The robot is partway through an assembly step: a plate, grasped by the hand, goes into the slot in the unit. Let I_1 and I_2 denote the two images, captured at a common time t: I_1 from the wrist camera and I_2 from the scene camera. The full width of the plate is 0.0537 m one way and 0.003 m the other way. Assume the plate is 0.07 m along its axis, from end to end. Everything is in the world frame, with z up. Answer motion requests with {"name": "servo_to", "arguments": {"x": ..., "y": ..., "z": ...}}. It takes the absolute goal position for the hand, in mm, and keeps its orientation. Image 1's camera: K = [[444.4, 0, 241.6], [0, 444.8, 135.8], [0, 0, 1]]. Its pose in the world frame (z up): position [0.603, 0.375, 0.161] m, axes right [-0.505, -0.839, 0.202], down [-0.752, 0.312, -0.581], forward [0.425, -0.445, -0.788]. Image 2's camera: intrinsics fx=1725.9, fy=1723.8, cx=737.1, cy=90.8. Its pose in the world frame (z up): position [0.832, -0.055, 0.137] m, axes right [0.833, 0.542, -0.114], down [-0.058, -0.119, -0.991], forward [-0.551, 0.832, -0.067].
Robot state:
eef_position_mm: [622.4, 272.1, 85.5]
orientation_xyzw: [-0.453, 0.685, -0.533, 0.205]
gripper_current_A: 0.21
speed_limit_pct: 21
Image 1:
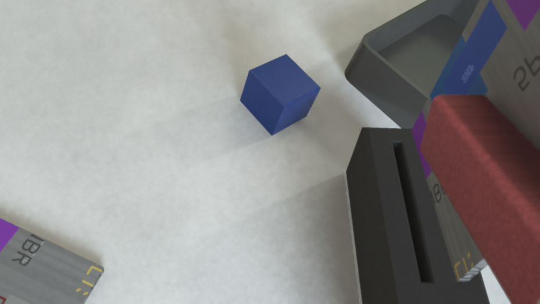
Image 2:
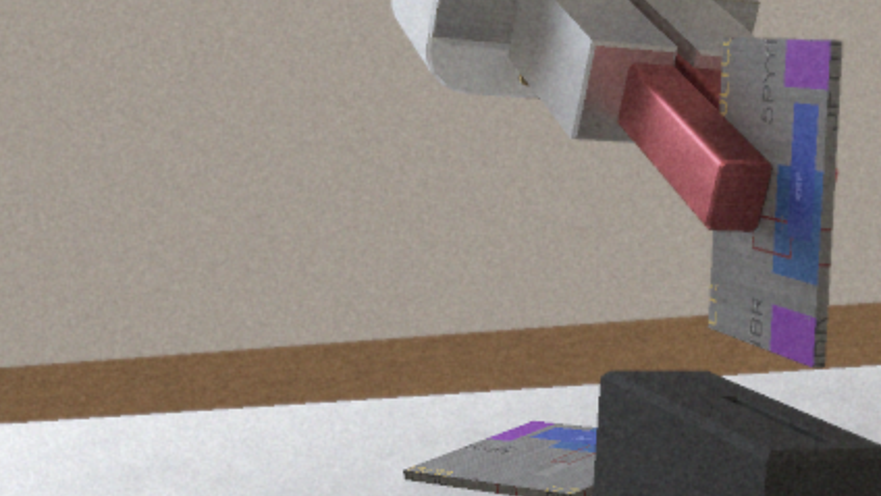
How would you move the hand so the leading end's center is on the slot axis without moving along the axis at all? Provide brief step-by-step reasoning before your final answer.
Now at [622.4, 272.1, 85.5]
Move by [5.8, -1.2, -0.4]
x: 622.4 + 5.8 = 628.2
y: 272.1 - 1.2 = 270.9
z: 85.5 - 0.4 = 85.1
=> {"name": "servo_to", "arguments": {"x": 628.2, "y": 270.9, "z": 85.1}}
